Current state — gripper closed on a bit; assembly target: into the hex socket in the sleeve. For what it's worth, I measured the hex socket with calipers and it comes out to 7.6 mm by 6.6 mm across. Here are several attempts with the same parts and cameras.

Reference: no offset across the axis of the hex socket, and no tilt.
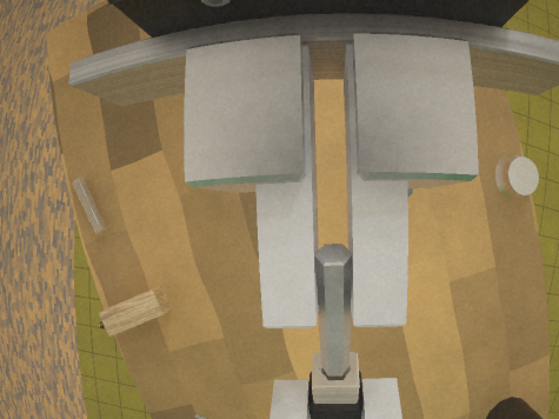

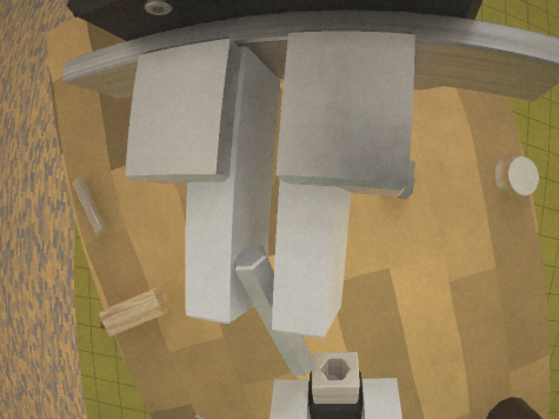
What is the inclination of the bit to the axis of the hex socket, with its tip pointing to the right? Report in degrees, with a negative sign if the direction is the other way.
+11
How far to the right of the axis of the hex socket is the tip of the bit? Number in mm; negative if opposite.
-8.2
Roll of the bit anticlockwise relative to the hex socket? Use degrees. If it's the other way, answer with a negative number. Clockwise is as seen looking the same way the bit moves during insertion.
-11
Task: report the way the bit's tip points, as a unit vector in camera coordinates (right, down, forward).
[0.23, 0.70, 0.68]

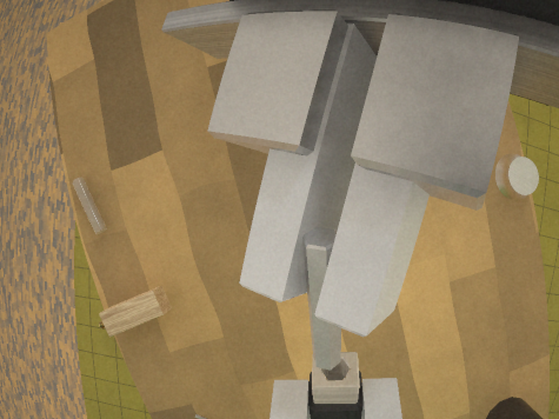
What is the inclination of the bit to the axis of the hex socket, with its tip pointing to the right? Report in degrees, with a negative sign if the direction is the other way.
0
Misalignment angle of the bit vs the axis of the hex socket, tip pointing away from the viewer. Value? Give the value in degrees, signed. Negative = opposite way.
0
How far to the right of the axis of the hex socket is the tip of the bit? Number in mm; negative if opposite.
-2.0
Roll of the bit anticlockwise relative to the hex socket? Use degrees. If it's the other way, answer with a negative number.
-16
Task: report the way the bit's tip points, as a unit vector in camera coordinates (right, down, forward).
[0.04, 0.72, 0.69]

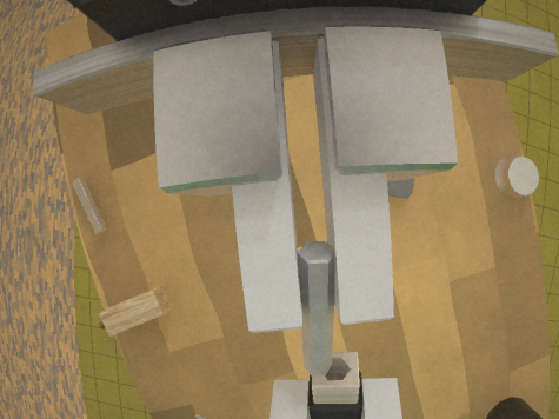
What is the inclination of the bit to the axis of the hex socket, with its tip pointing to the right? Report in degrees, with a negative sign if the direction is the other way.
-2
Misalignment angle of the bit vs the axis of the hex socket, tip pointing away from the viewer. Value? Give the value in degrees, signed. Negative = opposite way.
0
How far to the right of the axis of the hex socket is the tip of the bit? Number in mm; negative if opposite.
-4.4
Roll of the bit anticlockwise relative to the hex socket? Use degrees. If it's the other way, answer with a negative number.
+5
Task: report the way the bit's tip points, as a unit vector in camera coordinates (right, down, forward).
[0.00, 0.72, 0.69]

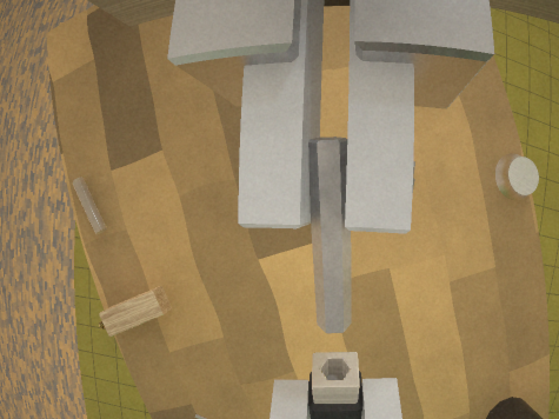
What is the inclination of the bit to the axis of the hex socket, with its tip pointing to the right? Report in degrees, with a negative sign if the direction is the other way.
+1
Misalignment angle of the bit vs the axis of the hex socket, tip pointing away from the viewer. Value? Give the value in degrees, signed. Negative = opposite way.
-15
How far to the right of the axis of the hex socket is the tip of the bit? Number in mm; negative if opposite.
-0.1
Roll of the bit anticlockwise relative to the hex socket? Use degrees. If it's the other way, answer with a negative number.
+2
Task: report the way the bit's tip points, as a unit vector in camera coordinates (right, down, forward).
[0.05, 0.88, 0.47]

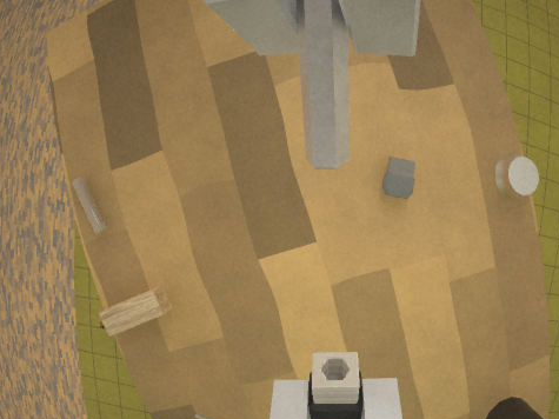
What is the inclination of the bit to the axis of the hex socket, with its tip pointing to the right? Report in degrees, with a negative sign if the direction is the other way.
0
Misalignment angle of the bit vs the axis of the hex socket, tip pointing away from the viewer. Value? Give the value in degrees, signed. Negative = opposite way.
0
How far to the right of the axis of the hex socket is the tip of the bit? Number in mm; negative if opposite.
-0.6
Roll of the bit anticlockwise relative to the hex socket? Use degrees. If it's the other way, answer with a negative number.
-8
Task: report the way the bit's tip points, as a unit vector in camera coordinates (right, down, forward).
[0.04, 0.72, 0.69]

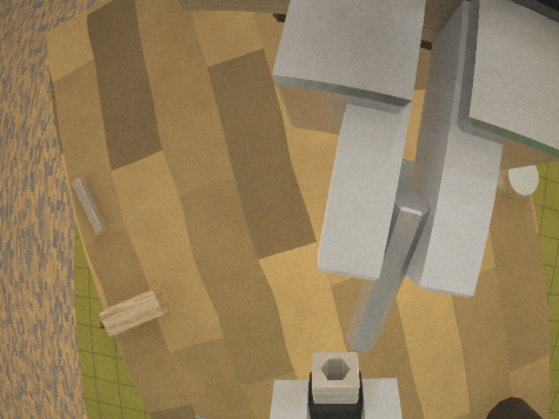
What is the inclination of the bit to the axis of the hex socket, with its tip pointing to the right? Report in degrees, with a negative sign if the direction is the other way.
-11
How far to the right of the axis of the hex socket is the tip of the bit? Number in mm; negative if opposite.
+5.7
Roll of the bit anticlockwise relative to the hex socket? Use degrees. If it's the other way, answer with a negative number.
-11
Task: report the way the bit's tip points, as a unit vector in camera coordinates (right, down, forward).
[-0.15, 0.71, 0.69]

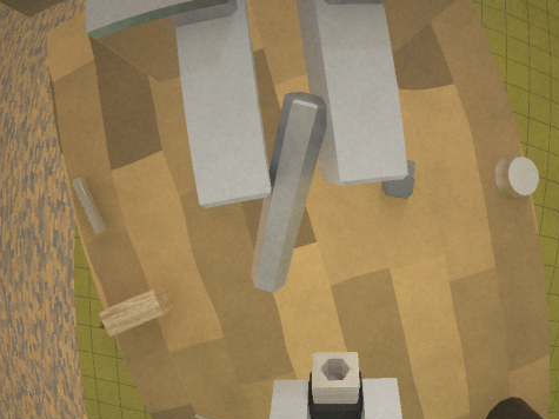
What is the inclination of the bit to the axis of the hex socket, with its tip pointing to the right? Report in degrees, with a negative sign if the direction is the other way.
-16
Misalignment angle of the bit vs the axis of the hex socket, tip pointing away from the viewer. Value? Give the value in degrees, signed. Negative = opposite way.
+2
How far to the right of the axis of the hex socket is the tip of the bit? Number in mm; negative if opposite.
-12.9
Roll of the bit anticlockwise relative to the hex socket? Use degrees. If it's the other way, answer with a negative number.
-7
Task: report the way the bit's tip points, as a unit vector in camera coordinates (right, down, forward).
[-0.24, 0.70, 0.67]
